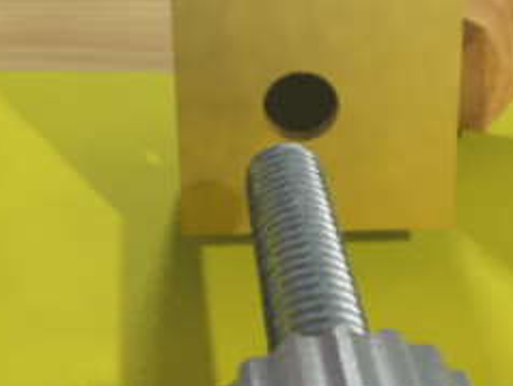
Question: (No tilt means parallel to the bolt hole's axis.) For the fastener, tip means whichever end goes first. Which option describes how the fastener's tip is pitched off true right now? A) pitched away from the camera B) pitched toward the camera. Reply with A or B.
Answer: B

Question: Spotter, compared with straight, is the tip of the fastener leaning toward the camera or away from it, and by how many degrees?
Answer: Toward the camera, 4°

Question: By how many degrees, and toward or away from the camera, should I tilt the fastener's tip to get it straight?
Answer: 4 degrees, away from the camera.

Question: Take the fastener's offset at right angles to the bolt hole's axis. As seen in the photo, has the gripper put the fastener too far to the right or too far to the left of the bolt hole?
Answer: It has put it too far to the left.

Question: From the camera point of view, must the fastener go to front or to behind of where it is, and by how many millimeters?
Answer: To front, 1.9 mm

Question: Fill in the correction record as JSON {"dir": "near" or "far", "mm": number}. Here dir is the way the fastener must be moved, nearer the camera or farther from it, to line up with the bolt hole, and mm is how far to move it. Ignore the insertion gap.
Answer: {"dir": "near", "mm": 1.9}

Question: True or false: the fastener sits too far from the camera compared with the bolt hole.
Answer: True

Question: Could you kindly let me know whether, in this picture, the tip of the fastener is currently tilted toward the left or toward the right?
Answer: The tip is tilted toward the left.
